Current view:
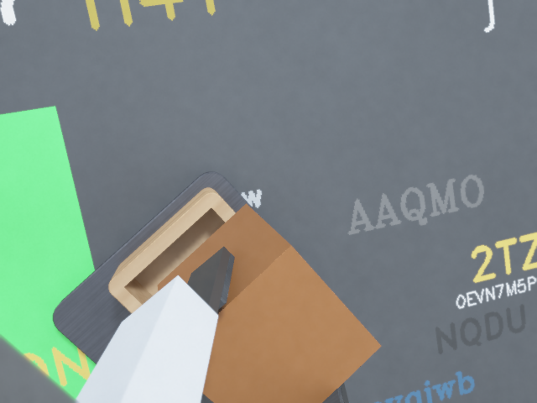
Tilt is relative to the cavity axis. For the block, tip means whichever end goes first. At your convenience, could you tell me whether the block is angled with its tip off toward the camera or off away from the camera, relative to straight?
Toward

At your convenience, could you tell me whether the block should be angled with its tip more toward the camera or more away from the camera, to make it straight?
Away

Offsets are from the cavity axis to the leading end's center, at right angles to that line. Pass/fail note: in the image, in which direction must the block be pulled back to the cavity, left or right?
Left

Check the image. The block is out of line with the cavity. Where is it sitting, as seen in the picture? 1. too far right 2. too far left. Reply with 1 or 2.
1

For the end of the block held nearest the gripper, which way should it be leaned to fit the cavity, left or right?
left

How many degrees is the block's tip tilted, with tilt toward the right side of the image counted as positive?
-4°
